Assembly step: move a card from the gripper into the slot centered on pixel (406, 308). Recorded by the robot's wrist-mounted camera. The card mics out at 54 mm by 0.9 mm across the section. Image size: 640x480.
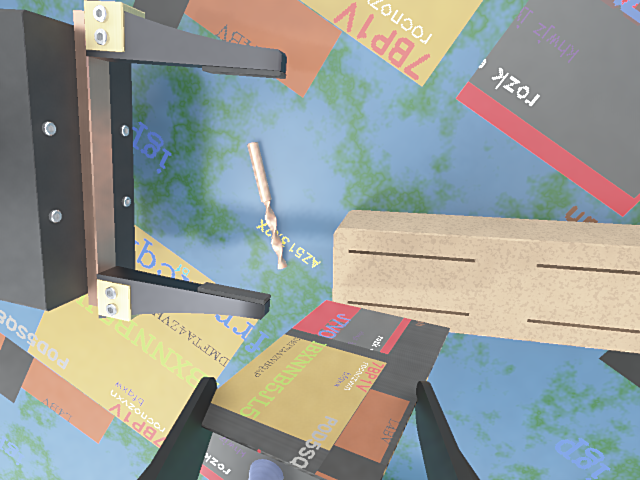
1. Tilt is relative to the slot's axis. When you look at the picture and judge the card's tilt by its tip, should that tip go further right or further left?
The tip should go further left.
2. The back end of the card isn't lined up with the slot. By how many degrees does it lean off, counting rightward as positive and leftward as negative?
-15°
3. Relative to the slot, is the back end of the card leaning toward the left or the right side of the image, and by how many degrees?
Toward the left side, 15 degrees
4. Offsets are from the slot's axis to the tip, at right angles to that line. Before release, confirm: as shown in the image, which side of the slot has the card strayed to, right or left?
Left
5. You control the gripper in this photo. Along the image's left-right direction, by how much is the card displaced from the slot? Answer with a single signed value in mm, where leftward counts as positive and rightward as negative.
+9.2 mm
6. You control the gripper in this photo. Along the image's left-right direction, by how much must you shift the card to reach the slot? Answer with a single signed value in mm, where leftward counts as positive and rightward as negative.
-9.2 mm
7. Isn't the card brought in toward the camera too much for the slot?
Yes
